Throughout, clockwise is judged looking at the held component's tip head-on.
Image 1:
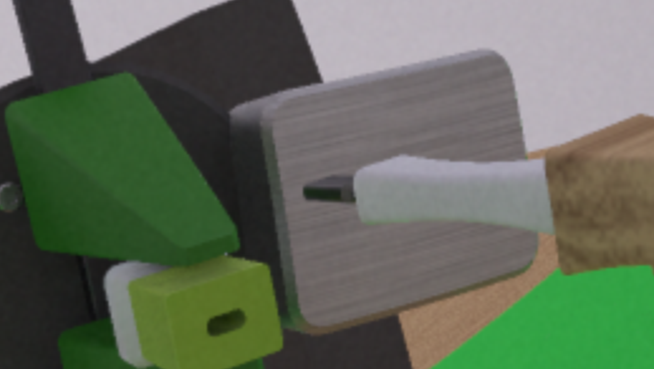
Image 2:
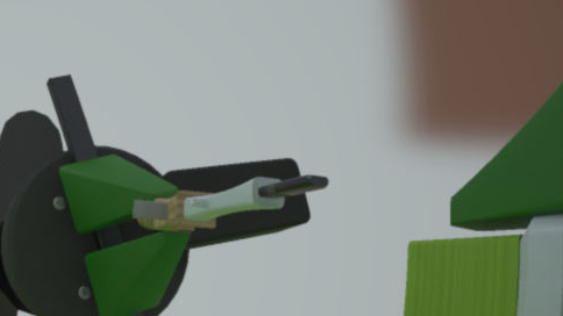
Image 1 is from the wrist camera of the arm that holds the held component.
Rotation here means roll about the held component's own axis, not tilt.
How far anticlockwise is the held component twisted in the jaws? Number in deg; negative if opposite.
-18.5

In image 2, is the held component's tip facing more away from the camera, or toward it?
toward

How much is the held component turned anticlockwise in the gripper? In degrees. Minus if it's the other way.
-18.5
